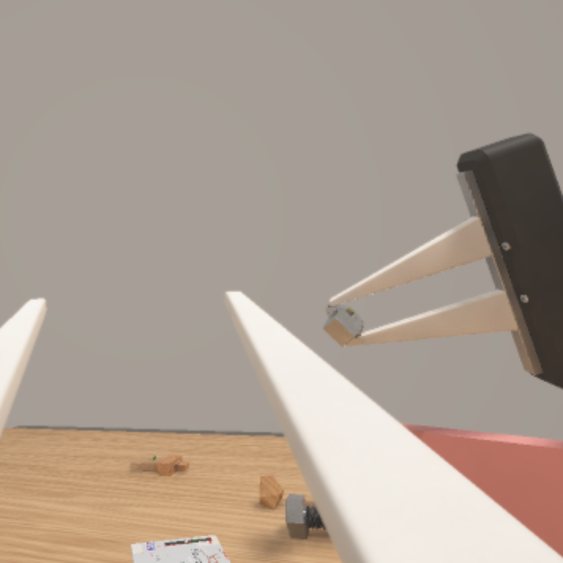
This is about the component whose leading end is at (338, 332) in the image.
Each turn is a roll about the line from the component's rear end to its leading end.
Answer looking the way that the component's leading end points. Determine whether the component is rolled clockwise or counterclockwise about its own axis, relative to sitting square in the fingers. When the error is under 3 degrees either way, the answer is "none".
Clockwise
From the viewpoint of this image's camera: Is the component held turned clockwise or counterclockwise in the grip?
Counterclockwise
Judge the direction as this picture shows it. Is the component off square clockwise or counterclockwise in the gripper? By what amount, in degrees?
29 degrees counterclockwise
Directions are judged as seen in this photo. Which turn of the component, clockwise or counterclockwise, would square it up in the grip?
Clockwise
